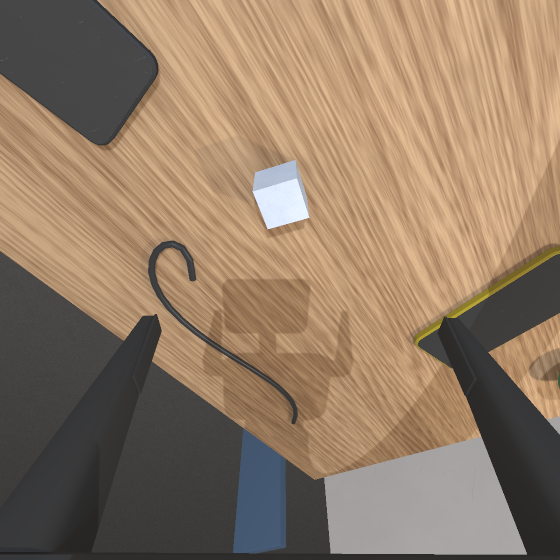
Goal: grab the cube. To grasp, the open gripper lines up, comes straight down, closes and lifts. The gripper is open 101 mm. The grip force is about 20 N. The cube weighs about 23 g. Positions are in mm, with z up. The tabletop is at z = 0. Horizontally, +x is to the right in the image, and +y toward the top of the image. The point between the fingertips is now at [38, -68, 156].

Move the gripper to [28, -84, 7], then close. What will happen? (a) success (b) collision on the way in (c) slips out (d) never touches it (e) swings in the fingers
a
